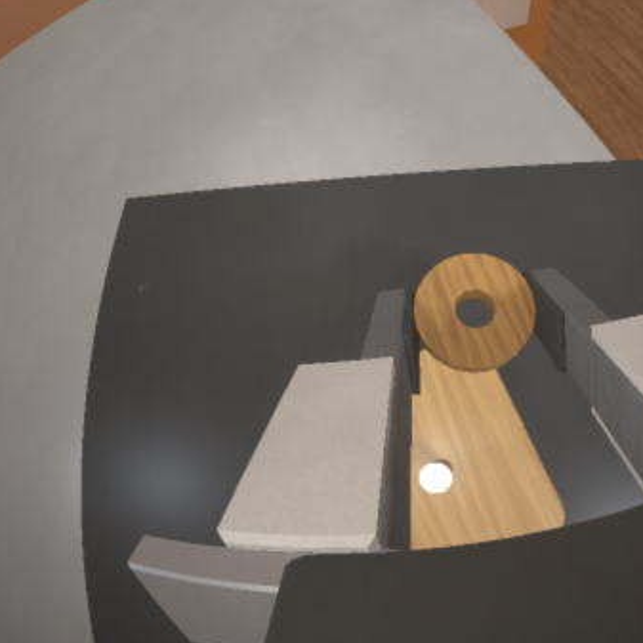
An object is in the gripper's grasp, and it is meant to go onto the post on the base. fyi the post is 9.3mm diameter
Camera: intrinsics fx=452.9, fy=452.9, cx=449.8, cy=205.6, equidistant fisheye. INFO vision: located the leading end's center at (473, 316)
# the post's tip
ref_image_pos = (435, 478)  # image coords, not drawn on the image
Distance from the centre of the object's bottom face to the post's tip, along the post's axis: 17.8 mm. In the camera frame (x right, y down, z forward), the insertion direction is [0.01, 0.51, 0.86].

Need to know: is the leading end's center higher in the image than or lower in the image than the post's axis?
higher
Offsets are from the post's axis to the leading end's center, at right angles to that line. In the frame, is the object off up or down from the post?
up
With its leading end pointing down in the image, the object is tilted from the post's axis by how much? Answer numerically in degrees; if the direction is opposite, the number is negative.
1
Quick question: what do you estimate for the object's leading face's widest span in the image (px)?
115
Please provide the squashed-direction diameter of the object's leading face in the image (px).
108
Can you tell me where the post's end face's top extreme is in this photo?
(435, 463)
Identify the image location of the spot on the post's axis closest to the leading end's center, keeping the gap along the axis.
(432, 482)
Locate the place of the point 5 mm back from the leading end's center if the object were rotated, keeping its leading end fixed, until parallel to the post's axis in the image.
(473, 311)
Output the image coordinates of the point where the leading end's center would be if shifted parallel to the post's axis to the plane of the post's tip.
(471, 331)
